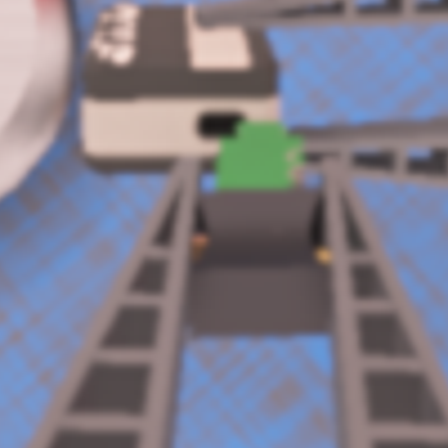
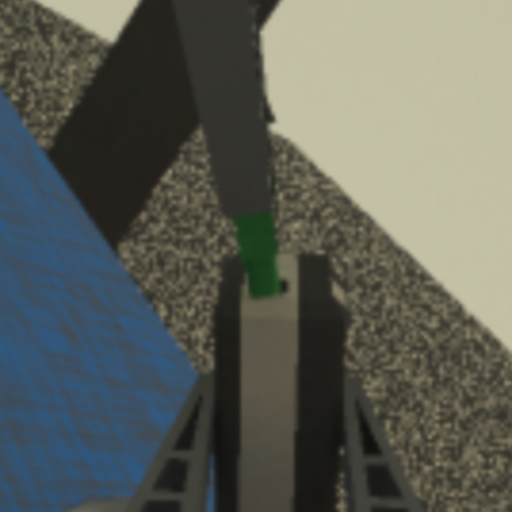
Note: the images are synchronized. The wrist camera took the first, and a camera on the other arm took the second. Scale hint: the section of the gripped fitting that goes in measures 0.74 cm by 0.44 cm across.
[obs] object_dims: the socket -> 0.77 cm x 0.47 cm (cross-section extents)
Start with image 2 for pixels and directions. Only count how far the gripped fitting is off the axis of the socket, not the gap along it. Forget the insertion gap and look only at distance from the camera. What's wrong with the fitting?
Too close to the camera.
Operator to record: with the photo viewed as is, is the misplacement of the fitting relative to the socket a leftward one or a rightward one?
Leftward
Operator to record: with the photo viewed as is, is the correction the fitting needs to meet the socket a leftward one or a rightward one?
Rightward
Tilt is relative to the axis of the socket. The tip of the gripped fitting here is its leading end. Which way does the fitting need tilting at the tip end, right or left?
Left
